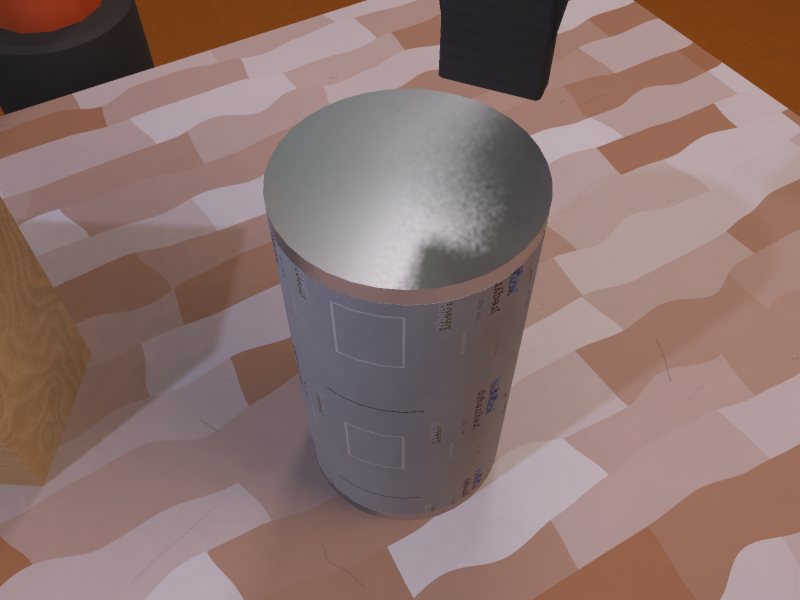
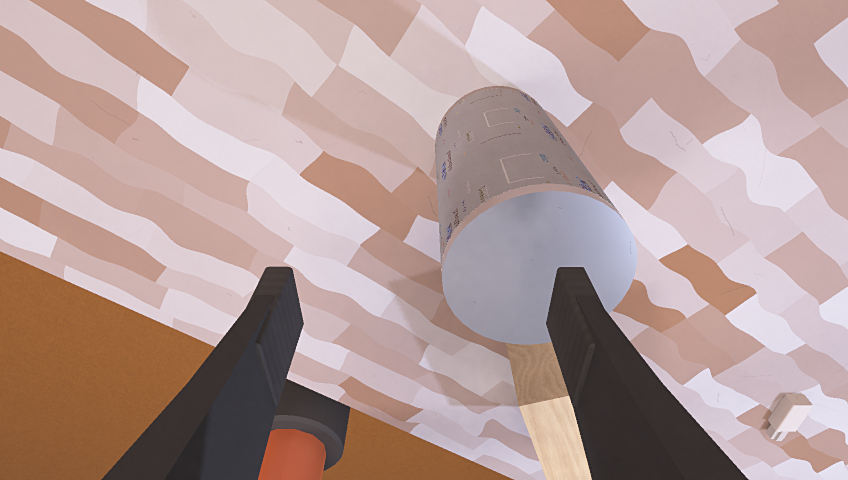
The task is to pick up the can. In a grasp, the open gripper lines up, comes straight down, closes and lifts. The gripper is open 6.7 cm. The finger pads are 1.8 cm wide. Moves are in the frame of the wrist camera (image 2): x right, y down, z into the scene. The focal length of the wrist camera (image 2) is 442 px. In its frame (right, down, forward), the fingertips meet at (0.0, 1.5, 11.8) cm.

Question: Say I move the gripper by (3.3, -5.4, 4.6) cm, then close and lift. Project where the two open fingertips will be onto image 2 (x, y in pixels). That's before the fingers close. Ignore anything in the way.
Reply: (422, 133) and (603, 133)

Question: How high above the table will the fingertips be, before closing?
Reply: 8.3 cm

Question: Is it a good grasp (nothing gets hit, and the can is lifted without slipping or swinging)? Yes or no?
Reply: No
